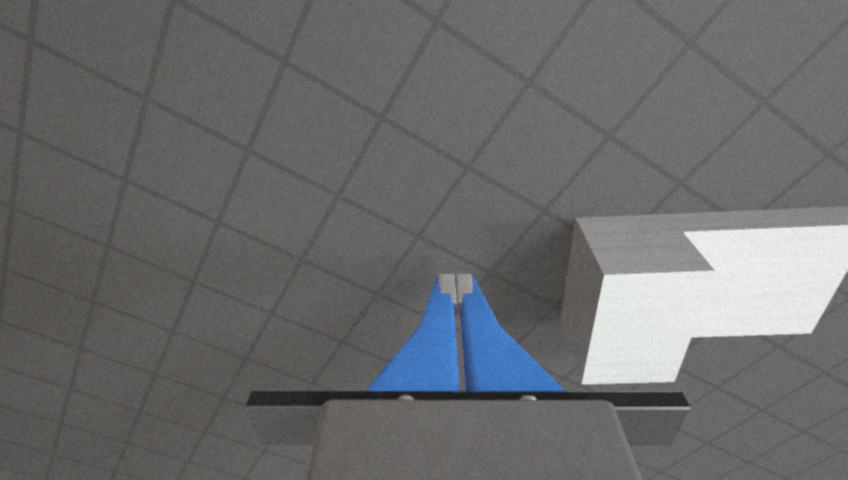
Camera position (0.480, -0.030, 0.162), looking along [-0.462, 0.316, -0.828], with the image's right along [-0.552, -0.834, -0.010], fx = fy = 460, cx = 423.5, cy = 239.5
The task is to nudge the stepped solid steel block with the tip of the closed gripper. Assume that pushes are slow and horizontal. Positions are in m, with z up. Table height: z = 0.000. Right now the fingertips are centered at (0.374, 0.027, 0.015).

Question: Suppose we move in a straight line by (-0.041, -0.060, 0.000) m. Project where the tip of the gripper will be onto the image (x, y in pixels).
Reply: (630, 284)

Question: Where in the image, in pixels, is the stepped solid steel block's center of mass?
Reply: (673, 289)

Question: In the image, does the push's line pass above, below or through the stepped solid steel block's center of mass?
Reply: Through it

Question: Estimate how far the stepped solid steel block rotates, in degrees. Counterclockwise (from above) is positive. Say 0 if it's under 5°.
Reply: 0

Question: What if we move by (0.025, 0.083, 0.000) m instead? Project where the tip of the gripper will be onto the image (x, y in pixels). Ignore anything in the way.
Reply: (265, 323)

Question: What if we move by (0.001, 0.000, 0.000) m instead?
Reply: (453, 279)

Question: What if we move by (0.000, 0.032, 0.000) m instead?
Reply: (391, 312)
